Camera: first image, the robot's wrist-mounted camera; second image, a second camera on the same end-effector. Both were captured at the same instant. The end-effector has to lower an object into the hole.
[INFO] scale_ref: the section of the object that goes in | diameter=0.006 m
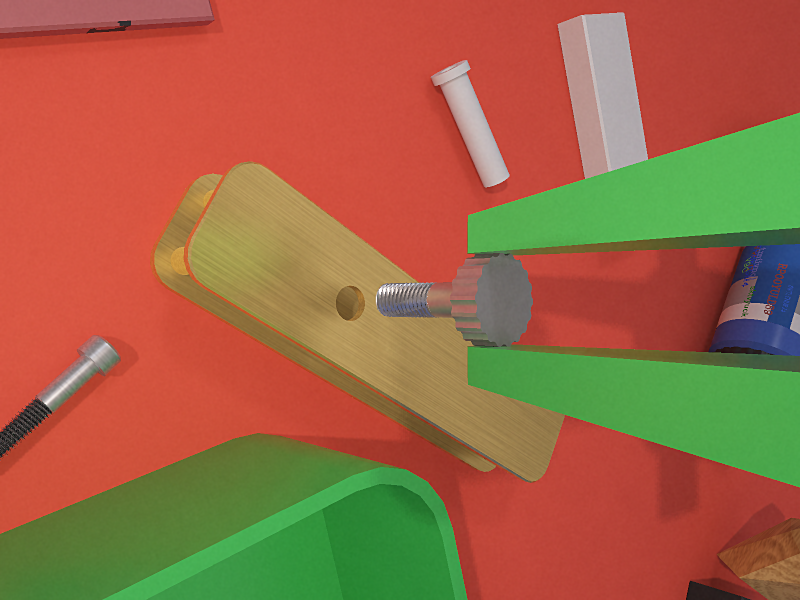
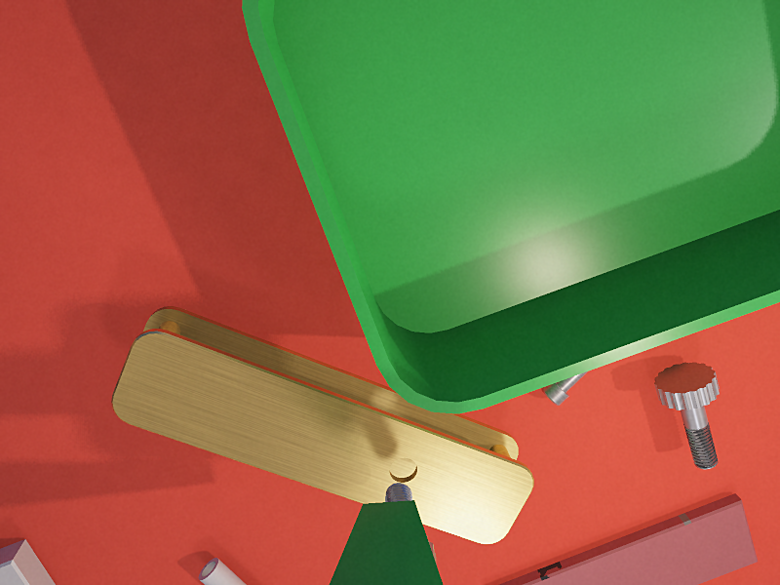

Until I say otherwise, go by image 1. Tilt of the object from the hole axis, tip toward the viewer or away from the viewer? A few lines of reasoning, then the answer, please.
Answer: Tip at (386, 300)
20 mm back along its center line: (474, 300)
If it were straight, that would be at (465, 298)
The difference has a component of 9.5 px away from the viewer
At about 4.61 px/mm, that's 9.5 / 4.61 = 2.1 mm
Its rear end leans asin(2.1 / 20) = 6° that way, so its tip points toward the viewer
Answer: toward

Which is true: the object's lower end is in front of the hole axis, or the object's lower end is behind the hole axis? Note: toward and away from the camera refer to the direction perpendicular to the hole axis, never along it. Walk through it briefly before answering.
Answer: Image 1: tip at (386, 300), hole at (350, 303)
Image 2: tip at (398, 493), hole at (403, 470)
Let g be the gap along the axis, d the offset away from image 1's camera, and s the offset downward in image 1
s ≈ -0.5 mm
In image 1 it looks 6.4 mm out along the axis: 0.57 g + 0.82 d = 6.4
In image 2 it looks -2.1 mm across the axis (right is positive): -1.0 d + 0.09 s = -2.1
Solving: g = 8.3 mm, d = 2.1 mm
Answer: behind
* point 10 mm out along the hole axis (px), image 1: (383, 303)
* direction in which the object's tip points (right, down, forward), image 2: [0.01, -0.30, 0.95]
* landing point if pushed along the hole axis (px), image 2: (395, 473)
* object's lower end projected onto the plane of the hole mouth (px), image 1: (359, 300)

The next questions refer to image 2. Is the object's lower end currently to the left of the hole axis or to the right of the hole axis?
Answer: left
